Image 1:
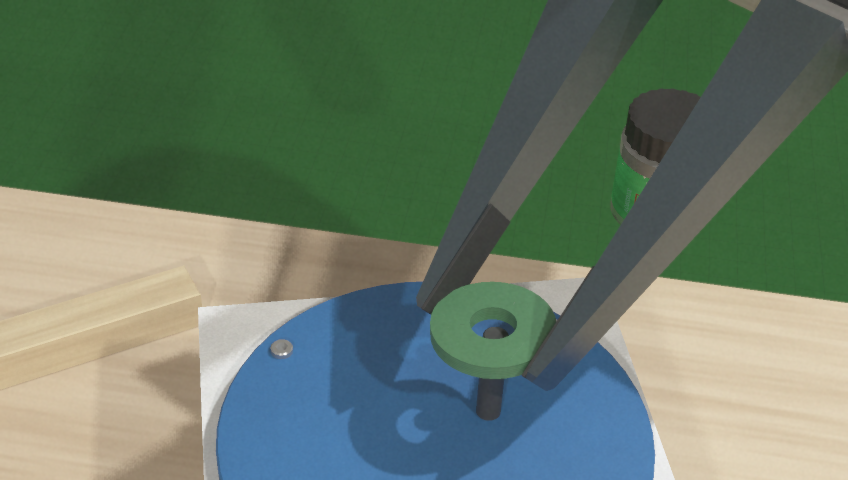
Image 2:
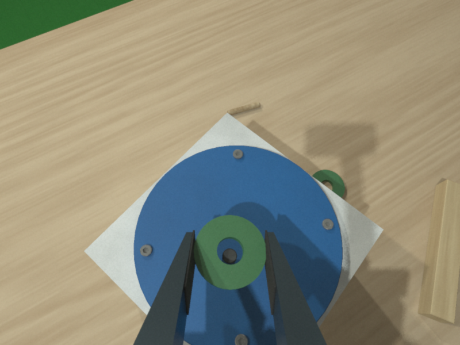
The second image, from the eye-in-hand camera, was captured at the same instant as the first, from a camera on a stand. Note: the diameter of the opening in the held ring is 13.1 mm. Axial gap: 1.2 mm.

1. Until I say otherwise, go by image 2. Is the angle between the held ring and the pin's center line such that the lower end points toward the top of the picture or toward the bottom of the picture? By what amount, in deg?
0°
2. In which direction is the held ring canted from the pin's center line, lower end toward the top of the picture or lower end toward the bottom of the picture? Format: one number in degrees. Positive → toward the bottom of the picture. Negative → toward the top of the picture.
0
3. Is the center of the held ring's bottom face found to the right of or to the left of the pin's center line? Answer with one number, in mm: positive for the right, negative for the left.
-0.1
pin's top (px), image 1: (496, 334)
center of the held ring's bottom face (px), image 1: (492, 335)
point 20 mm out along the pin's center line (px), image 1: (501, 282)
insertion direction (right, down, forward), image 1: [-0.04, 0.75, 0.66]
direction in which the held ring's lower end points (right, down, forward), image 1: [0.01, 0.78, 0.63]
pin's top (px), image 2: (229, 255)
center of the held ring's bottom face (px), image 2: (229, 252)
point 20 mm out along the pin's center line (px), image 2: (231, 249)
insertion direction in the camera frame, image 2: [-0.04, 0.39, 0.92]
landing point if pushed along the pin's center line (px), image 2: (229, 252)
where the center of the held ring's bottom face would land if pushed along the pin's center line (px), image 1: (492, 338)
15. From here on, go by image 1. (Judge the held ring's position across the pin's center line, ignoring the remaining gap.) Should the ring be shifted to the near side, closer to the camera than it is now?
No
